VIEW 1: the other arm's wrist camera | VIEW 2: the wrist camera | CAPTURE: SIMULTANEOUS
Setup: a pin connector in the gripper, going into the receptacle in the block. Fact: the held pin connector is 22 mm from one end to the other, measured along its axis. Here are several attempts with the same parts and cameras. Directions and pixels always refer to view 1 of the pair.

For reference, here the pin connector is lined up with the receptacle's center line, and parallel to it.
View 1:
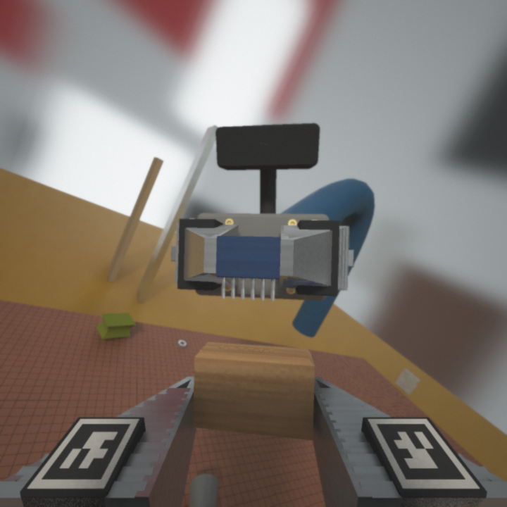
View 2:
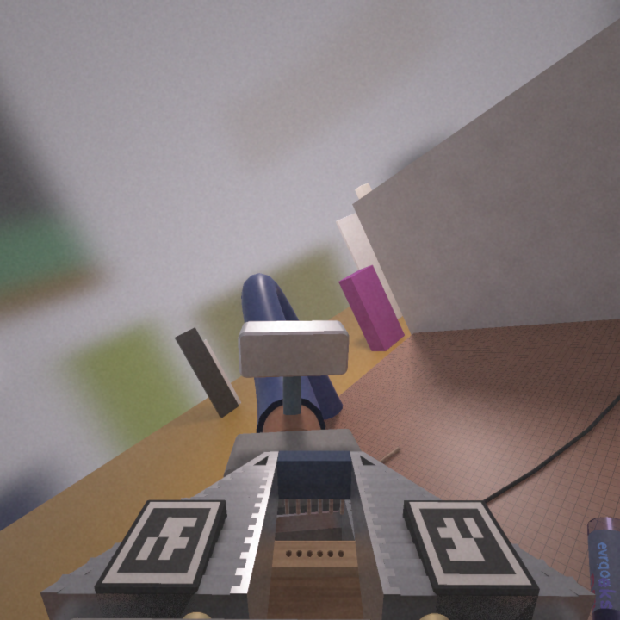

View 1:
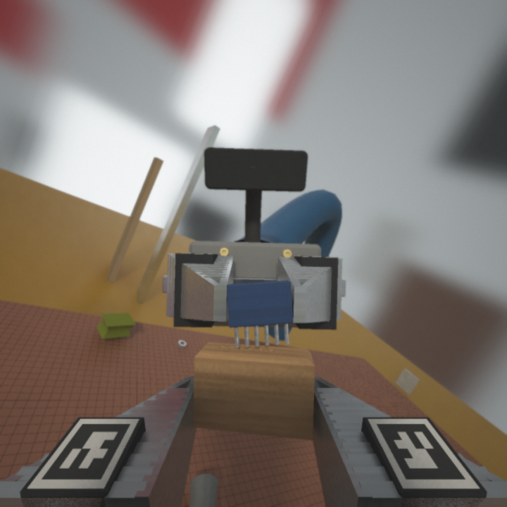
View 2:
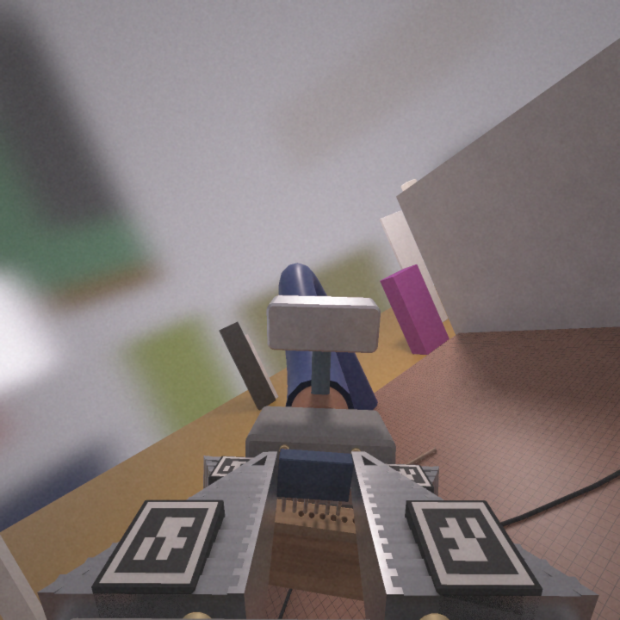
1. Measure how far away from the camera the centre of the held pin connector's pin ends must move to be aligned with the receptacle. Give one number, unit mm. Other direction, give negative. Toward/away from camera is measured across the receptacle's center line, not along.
0.1
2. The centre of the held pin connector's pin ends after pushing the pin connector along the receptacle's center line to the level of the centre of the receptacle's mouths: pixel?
x=262, y=349
